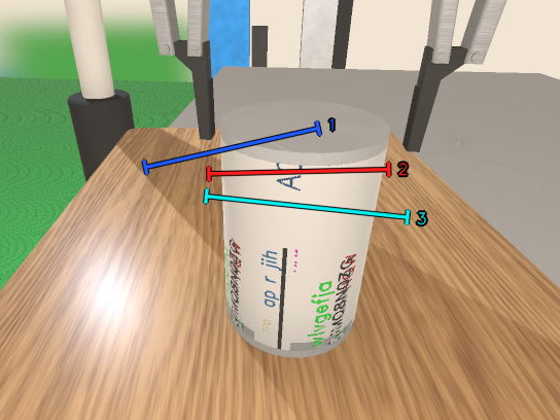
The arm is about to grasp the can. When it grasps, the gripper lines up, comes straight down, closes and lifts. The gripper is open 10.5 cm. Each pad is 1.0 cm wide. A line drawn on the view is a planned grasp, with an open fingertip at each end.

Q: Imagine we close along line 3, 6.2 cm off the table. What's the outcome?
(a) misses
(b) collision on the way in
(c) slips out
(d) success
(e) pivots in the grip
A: d
